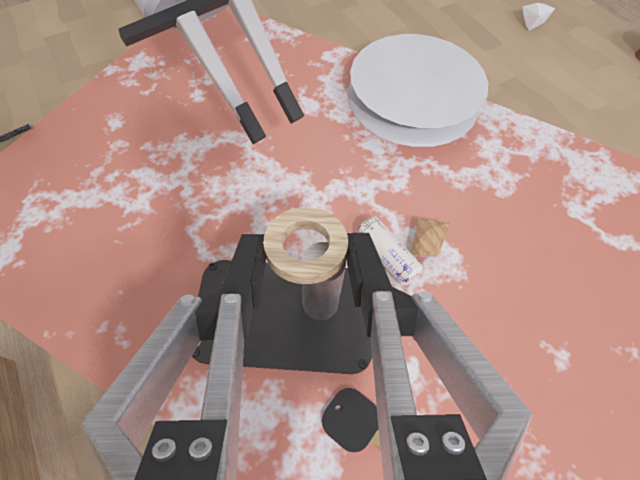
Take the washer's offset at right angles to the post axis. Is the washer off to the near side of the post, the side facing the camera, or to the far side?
far
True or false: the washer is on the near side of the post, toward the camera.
False
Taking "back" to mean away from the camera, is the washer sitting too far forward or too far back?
too far back
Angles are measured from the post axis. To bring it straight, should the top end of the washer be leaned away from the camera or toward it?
Lean it 6 degrees toward the camera.
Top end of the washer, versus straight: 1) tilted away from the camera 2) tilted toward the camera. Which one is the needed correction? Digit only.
2
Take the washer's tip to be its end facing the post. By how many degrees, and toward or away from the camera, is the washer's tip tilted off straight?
6 degrees, toward the camera.
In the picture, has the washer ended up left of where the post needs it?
Yes
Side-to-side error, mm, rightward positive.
-8.7 mm
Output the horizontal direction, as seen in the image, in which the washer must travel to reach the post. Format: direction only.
right
